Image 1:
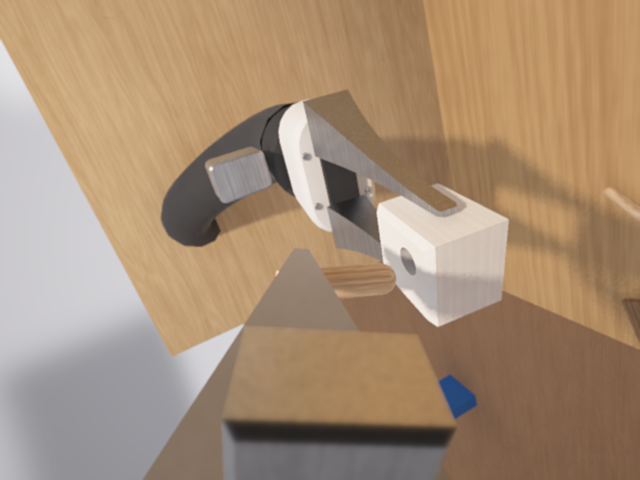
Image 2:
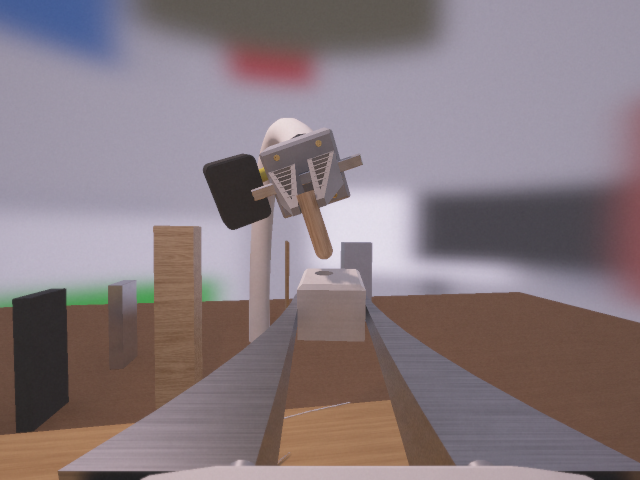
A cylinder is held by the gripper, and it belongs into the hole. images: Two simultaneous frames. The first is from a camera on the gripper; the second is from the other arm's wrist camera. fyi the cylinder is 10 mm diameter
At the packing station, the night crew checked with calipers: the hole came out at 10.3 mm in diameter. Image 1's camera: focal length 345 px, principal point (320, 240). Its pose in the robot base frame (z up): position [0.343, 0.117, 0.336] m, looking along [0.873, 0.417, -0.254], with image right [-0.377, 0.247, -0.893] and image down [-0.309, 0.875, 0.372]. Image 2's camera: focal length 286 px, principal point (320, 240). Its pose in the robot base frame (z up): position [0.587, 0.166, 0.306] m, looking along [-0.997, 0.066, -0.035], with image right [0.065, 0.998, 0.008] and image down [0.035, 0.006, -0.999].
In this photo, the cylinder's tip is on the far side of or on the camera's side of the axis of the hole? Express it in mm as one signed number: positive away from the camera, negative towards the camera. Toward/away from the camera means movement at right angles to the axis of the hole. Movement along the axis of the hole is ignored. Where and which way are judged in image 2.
3
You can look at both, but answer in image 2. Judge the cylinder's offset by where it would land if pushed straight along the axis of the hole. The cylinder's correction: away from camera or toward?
Toward the camera.
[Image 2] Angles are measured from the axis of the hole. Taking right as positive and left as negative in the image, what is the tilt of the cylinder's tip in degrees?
18°
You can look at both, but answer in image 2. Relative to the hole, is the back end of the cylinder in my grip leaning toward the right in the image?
No
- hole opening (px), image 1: (407, 261)
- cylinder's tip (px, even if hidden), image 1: (394, 277)
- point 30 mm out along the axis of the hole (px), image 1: (325, 292)
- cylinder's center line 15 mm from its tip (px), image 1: (351, 281)
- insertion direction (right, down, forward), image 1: [0.93, -0.33, 0.17]
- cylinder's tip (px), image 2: (326, 258)
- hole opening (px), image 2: (324, 273)
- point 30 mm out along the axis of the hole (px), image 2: (324, 218)
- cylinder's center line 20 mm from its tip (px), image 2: (315, 224)
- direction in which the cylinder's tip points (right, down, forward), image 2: [0.31, 0.94, 0.13]
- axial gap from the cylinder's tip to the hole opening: 7 mm
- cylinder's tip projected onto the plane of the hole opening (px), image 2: (326, 271)
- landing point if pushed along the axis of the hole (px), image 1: (413, 269)
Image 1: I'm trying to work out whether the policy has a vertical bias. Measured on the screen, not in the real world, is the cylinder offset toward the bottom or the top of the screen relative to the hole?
Bottom
